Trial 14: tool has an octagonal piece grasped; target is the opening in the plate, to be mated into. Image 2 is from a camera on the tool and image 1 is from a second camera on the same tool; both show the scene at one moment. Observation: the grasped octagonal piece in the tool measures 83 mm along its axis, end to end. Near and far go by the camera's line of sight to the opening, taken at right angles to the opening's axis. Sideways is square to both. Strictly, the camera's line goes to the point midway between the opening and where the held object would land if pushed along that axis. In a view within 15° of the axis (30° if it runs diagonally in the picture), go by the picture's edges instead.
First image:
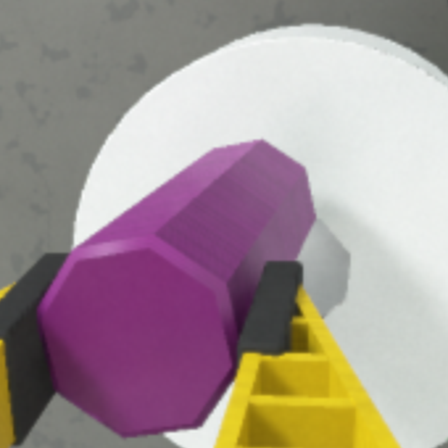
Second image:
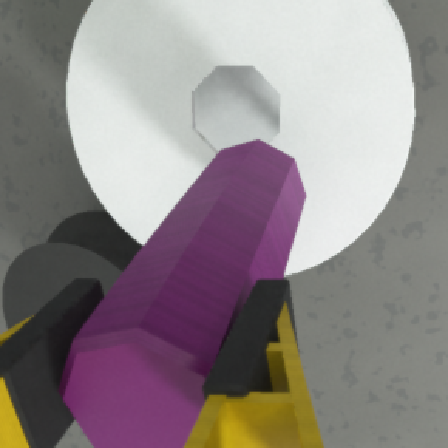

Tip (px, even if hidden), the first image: (251, 202)
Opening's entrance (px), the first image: (290, 272)
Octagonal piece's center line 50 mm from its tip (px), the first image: (195, 270)
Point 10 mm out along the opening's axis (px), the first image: (286, 286)
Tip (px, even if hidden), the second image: (256, 187)
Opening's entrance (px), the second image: (235, 111)
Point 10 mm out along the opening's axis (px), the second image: (224, 119)
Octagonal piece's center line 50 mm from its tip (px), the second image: (204, 289)
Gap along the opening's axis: 11.2 mm
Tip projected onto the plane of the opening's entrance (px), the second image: (265, 174)
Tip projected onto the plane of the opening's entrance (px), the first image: (258, 190)

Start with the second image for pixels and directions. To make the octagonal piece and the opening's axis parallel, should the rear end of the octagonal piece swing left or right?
Left

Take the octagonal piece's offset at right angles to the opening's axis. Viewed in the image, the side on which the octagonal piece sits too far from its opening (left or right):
Right

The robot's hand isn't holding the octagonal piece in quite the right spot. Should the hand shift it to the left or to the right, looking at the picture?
It should shift it to the left.

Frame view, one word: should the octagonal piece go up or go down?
up

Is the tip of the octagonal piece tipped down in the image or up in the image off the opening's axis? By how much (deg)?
Up, 2°

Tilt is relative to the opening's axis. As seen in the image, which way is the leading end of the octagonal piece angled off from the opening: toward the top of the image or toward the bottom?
top

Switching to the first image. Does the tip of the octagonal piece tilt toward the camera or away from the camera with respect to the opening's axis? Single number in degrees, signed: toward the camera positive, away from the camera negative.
-1
